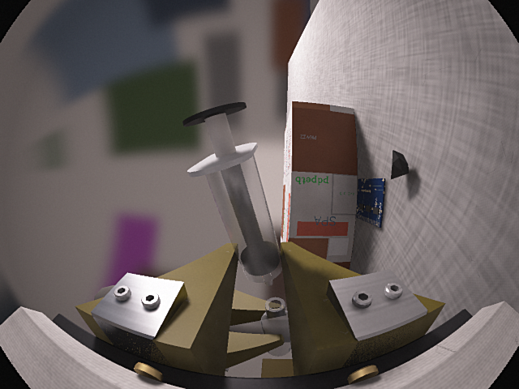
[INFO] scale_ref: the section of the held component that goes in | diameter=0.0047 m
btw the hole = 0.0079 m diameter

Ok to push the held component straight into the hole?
Not yet. Swing the held component's rear end 9° to the right and 6° away from the viewer, pivoting on its tip. Shift the held component 2.1 mm to the right and 10.4 mm away from the viewer. Then slide it straight in.
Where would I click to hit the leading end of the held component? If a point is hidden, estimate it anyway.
(269, 283)
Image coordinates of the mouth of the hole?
(275, 304)
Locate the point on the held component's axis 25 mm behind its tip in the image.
(256, 245)
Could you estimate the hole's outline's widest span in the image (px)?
12
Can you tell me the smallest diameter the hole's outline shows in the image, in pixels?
9
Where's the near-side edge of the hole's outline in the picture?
(275, 308)
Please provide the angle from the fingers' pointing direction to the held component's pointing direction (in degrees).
81
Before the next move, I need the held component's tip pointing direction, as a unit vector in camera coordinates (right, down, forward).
[0.25, 0.90, 0.36]
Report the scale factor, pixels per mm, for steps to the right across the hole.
1.6
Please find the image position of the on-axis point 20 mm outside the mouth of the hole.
(273, 282)
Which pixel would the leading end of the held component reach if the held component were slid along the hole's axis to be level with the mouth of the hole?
(272, 317)
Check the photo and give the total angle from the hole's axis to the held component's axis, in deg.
10
